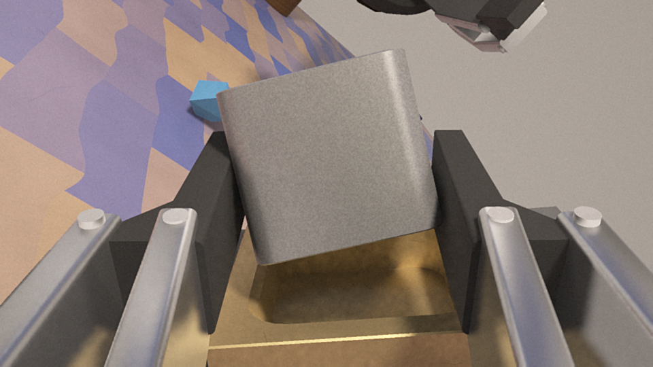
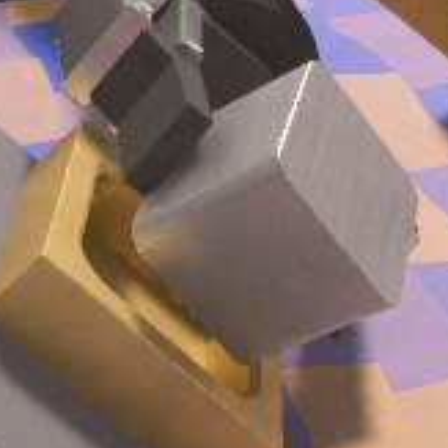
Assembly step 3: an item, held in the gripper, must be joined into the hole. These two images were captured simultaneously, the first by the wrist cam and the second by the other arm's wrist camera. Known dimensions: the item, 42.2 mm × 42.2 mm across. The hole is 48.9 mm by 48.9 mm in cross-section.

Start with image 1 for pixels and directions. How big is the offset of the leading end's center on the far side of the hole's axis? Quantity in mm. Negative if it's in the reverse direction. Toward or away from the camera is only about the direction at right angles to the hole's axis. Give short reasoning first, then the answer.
Image 1: leading end at (351, 232), hole at (358, 260)
Image 2: leading end at (211, 245), hole at (176, 274)
Let g be the gap along the axis, d the offset away from image 1's camera, and s the offset to the right in image 1
s ≈ -1.3 mm
In image 1 it looks 7.2 mm out along the axis: 0.88 g + 0.47 d = 7.2
In image 2 it looks 9.9 mm out along the axis: 0.92 g - 0.37 d - 0.14 s = 9.9
Solving: g = 9.5 mm, d = -2.5 mm
Answer: -2.5
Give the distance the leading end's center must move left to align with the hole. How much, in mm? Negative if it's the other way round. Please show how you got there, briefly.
Leading end at (351, 232), hole at (358, 260)
Gap along the axis ≈ 9.6 mm
Pushed straight in, it lands at (353, 265)
Its miss has a component of 5.0 px left
Scale that way ≈ 3.92 px/mm
Offset = 5.0 / 3.92 = 1.3 mm
Answer: -1.3
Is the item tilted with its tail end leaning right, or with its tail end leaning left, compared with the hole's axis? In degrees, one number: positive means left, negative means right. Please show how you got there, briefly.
Leading end at (351, 232)
30 mm back along its center line: (323, 113)
If it were straight, that would be at (341, 114)
The difference has a component of 18.5 px left
At about 4.22 px/mm, that's 18.5 / 4.22 = 4.4 mm
Its tail end leans asin(4.4 / 30) = 8° that way, so its leading end points right
Answer: 8
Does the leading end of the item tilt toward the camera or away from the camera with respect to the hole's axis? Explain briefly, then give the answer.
If it were straight, the item would be seen about 64° from end-on
It's seen about 81° from end-on
Its tail end leans 81 - 64 = 17° away from the camera, so its leading end points toward the camera
Answer: toward
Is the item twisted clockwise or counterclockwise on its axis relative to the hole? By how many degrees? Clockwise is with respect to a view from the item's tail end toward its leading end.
0°
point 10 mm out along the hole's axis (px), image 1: (355, 225)
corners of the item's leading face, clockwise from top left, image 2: (178, 123), (285, 252), (246, 376), (123, 236)
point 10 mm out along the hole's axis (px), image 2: (208, 246)
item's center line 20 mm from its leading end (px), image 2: (283, 212)
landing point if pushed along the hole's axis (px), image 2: (181, 272)
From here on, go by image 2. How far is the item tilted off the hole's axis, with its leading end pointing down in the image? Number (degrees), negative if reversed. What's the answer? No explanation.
-14
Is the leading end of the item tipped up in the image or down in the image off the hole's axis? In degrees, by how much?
14° up
